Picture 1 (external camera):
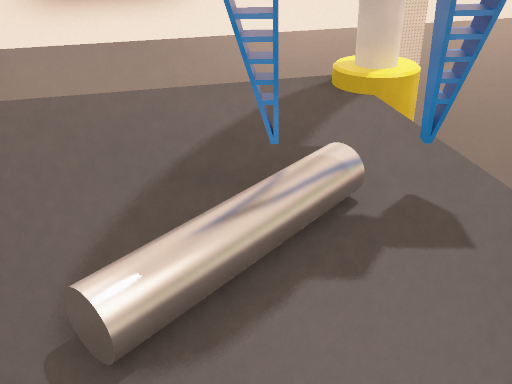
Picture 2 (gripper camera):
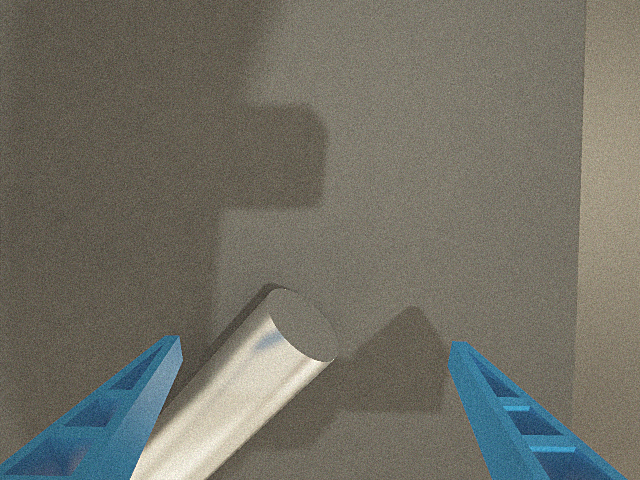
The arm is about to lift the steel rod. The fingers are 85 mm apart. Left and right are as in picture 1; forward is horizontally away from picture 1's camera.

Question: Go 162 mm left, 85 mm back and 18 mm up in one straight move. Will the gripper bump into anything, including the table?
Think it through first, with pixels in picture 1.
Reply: Path of the gripper's tip: (349, 140) to (7, 184)
Height above the table: 34 mm to 52 mm
Nothing is in the way.
Answer: No
